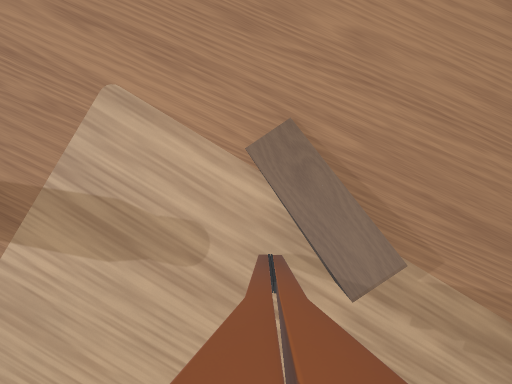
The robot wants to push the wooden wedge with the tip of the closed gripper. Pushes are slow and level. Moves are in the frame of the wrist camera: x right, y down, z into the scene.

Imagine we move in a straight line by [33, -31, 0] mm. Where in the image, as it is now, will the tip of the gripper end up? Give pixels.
[316, 214]

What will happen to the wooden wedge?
It slides, and turns clockwise by about 10° (seen from above).
